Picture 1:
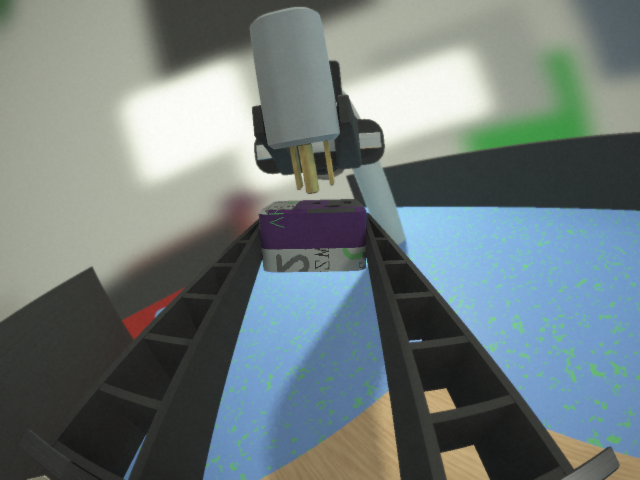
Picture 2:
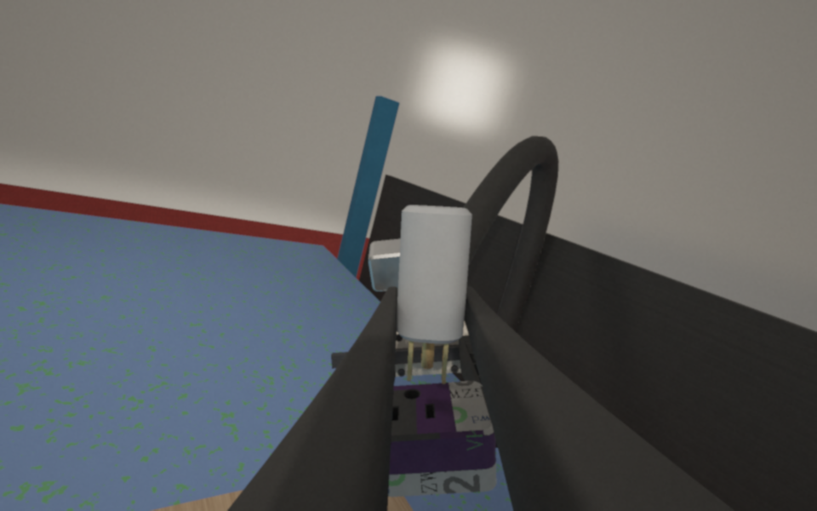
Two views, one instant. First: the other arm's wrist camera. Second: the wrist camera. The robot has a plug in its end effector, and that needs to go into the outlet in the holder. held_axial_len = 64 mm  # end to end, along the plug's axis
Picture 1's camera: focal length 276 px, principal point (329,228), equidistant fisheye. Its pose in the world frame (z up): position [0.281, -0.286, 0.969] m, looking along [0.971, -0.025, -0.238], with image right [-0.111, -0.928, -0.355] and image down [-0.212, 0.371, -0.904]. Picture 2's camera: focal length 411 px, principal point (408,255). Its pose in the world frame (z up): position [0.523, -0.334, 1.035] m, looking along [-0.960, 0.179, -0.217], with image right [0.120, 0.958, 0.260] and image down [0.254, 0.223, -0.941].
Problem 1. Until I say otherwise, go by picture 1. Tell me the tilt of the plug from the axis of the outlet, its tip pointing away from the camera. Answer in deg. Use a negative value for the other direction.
7
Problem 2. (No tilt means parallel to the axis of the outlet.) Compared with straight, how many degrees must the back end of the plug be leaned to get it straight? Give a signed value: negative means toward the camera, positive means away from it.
+7°
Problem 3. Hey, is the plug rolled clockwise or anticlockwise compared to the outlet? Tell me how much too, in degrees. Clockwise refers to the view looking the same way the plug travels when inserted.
clockwise, 4°
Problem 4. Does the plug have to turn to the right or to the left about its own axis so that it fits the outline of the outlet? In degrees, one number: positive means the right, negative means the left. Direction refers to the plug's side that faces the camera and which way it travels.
4
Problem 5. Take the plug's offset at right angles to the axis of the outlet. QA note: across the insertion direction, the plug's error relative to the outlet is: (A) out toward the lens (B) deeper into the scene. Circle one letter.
A
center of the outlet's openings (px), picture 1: (331,204)
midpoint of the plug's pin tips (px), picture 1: (314,189)
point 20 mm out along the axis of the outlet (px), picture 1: (330,154)
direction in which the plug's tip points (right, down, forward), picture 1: [0.15, 0.93, 0.33]
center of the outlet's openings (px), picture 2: (412,403)
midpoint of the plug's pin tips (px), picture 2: (426,373)
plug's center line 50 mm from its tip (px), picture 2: (434,244)
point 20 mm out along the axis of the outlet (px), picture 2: (408,354)
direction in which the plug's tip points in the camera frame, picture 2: [-0.05, 0.99, 0.14]
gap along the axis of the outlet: 6.9 mm
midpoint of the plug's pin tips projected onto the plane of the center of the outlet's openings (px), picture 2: (427,389)
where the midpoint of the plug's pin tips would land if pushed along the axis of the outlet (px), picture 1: (315,207)
